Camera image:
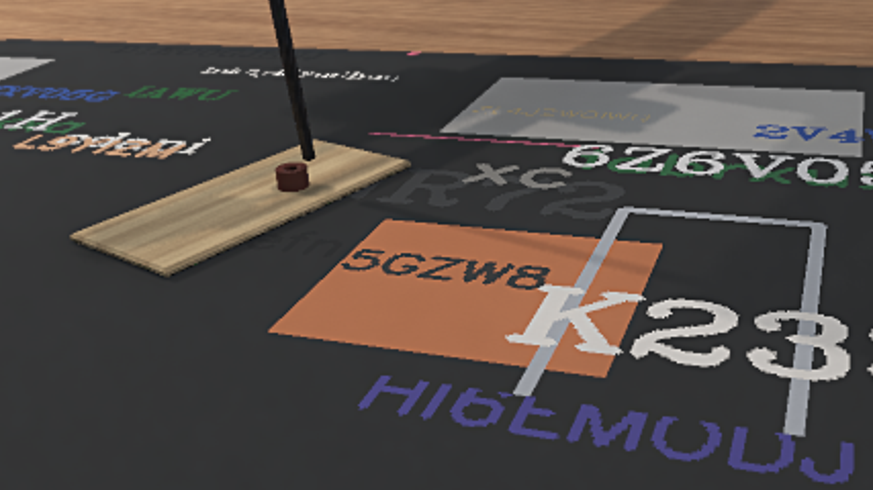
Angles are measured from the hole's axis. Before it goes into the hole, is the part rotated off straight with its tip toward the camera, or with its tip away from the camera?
It's rotated with its tip away from the camera.

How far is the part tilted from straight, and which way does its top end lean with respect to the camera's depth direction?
10 degrees, top end toward the camera

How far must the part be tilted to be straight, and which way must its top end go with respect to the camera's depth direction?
10 degrees, top end away from the camera

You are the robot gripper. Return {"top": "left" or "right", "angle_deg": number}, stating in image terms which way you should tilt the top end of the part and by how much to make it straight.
{"top": "right", "angle_deg": 5}

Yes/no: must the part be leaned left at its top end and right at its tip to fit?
no

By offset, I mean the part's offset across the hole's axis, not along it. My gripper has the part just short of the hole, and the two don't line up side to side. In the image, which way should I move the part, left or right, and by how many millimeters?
Left, 5 mm

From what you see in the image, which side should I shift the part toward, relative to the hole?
The left

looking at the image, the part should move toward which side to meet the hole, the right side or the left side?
the left side
